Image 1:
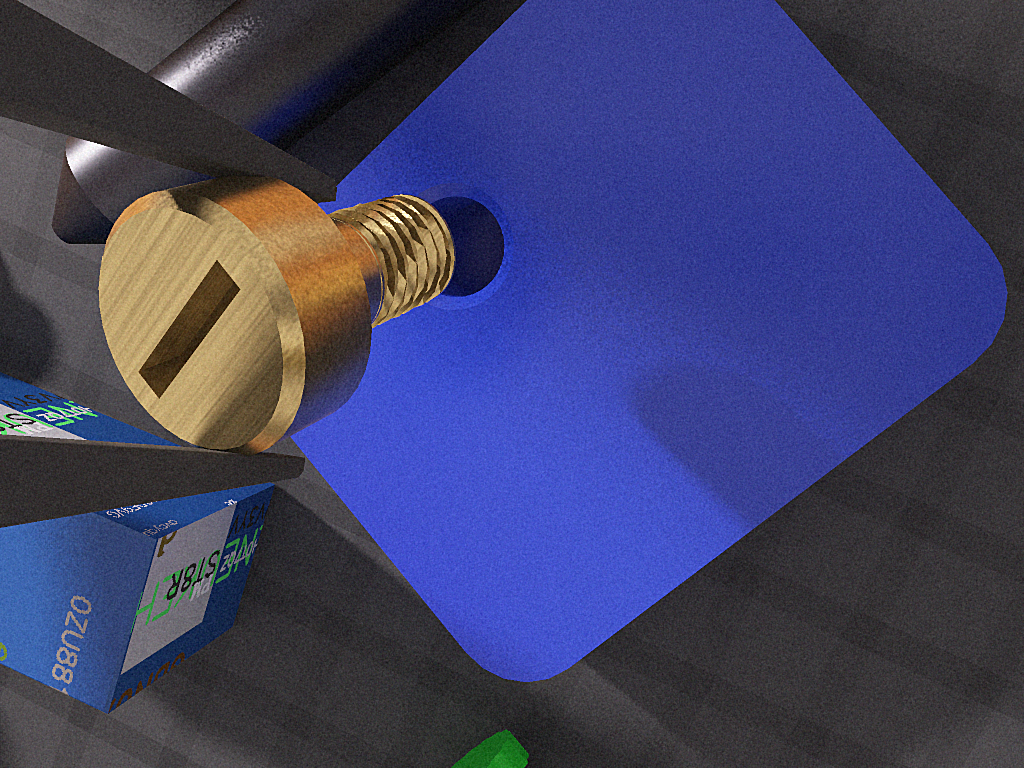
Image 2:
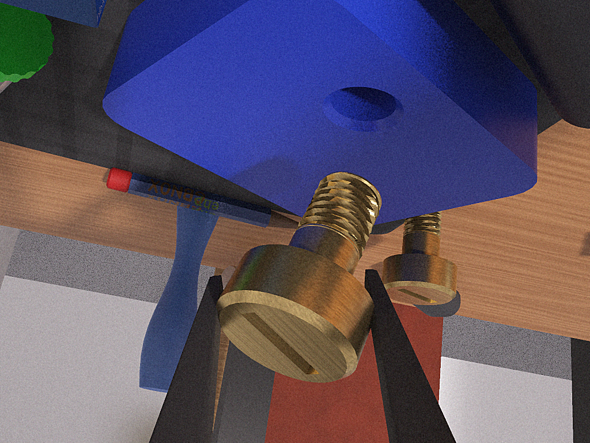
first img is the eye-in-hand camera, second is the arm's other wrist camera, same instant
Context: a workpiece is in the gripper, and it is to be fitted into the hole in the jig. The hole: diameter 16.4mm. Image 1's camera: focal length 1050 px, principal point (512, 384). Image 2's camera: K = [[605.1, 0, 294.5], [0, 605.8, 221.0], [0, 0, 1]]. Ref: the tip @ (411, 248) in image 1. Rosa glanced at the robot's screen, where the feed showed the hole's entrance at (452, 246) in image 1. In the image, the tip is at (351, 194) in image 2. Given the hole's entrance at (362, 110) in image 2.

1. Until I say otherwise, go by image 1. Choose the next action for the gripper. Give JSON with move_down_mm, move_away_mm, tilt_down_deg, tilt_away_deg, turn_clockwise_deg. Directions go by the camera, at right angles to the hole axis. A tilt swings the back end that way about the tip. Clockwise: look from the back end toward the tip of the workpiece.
{"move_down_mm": -0.4, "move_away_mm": 0.7, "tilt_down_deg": -14, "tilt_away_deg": -17, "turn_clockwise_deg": 0}
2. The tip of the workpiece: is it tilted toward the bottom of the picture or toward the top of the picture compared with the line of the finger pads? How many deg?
up, 24°
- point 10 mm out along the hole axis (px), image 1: (434, 246)
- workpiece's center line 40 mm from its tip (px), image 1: (203, 326)
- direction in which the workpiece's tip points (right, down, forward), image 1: [0.50, -0.32, 0.81]
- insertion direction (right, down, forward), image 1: [0.22, -0.11, 0.97]
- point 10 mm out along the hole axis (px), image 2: (358, 145)
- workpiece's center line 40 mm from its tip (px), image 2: (286, 334)
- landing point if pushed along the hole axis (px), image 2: (360, 111)
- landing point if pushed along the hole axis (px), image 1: (456, 249)
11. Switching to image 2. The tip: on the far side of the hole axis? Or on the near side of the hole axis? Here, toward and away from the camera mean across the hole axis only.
far side
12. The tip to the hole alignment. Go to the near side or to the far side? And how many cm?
near side, 0.1 cm
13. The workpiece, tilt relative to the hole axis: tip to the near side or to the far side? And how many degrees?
far side, 17°
